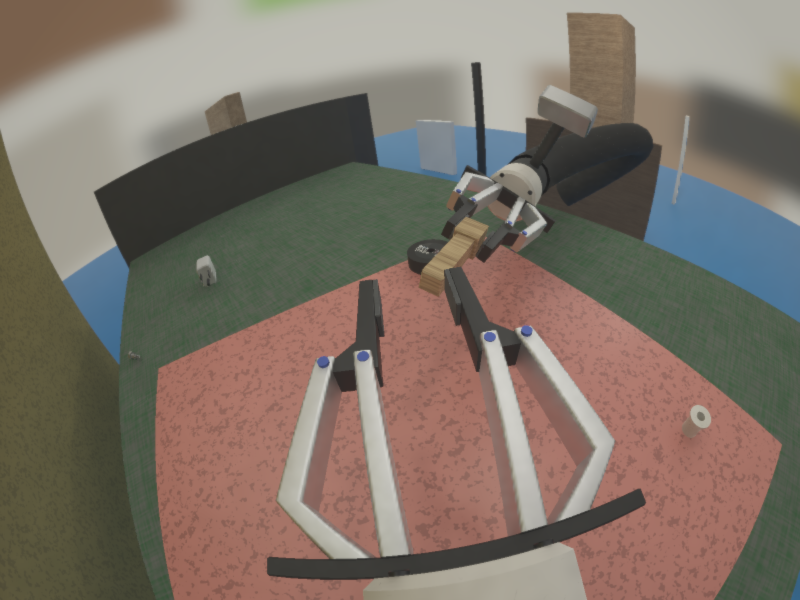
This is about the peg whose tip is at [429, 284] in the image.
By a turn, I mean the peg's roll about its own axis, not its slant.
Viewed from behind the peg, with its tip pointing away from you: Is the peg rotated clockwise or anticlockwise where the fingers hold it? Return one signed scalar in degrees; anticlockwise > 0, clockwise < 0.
-11
